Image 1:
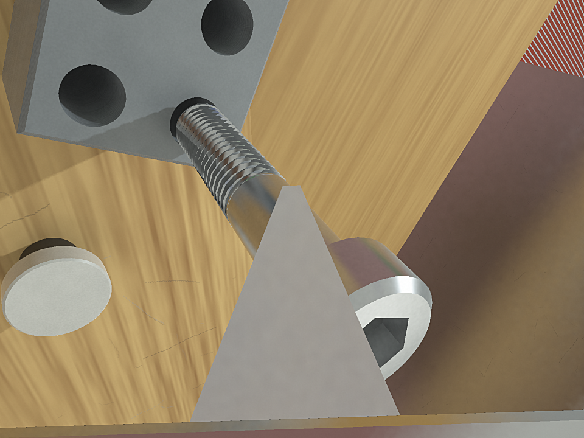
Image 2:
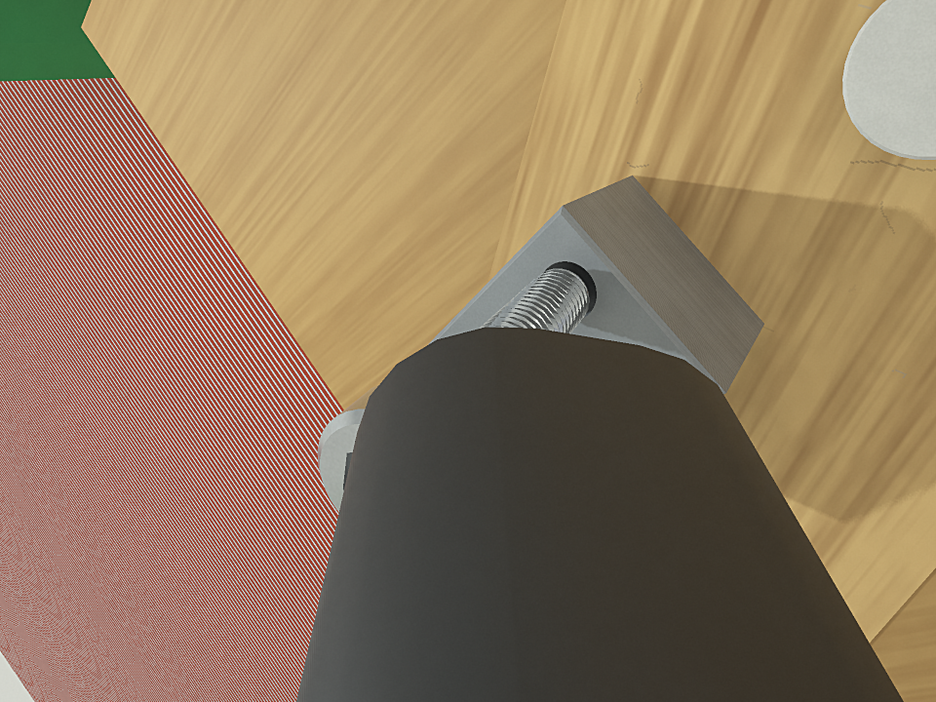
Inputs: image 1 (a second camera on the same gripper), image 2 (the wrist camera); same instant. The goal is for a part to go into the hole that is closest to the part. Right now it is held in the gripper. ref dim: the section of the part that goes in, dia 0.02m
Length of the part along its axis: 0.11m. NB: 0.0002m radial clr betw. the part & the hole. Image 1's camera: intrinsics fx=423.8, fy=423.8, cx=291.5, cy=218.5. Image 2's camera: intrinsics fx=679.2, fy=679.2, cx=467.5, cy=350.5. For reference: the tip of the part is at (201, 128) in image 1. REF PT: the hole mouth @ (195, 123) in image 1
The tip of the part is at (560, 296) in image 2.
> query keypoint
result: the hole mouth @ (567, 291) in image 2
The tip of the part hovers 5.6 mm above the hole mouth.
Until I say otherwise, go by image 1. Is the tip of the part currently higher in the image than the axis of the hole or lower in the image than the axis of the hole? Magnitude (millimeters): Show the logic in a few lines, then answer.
Tip at (201, 128), hole at (195, 123)
Gap along the axis ≈ 5.6 mm
Pushed straight in, it lands at (195, 123)
Its miss has a component of 0.2 px toward the top of the picture
Scale that way ≈ 2.49 px/mm
Offset = 0.2 / 2.49 = 0.1 mm
Final answer: 0.1 mm higher
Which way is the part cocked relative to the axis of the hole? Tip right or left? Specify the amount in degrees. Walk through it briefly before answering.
Tip at (201, 128)
50 mm back along its center line: (250, 192)
If it were straight, that would be at (268, 187)
The difference has a component of 18.0 px left
At about 3.18 px/mm, that's 18.0 / 3.18 = 5.7 mm
Its back end leans asin(5.7 / 50) = 7° that way, so its tip points right
Final answer: 7° right
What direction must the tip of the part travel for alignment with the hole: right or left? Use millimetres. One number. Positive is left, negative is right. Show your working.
Tip at (201, 128), hole at (195, 123)
Gap along the axis ≈ 5.6 mm
Pushed straight in, it lands at (195, 123)
Its miss has a component of 0.2 px left
Scale that way ≈ 2.53 px/mm
Offset = 0.2 / 2.53 = 0.1 mm
Final answer: -0.1
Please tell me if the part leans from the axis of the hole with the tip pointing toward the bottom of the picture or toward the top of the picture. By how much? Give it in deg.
0°
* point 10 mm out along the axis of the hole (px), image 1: (206, 132)
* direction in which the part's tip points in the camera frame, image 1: [-0.44, -0.52, 0.73]
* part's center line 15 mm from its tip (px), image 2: (545, 312)
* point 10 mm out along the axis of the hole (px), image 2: (554, 300)
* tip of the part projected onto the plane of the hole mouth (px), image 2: (567, 292)
